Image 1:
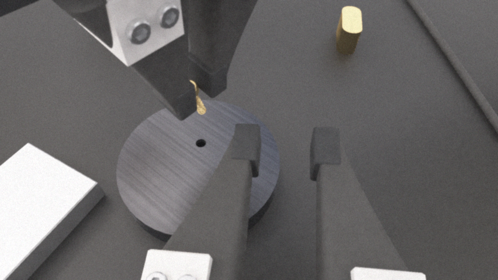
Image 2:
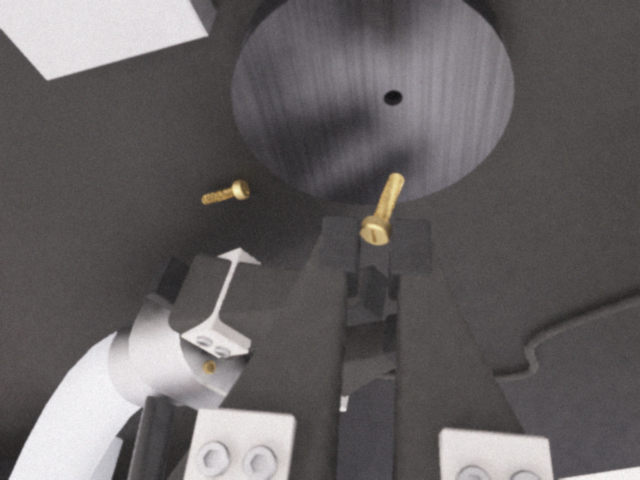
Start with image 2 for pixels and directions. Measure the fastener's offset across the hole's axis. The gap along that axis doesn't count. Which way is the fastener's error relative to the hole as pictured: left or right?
Right

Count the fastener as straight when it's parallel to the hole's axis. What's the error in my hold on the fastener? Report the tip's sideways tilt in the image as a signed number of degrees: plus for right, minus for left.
17°

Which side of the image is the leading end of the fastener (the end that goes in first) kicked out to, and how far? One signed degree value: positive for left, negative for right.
-17°

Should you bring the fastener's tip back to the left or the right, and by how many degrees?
The left, 17°

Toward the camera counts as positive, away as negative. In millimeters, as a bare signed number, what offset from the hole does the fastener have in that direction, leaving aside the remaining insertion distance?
-4.0

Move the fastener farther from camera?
No

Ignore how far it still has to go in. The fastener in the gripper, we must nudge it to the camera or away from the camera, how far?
To the camera, 4.0 mm.
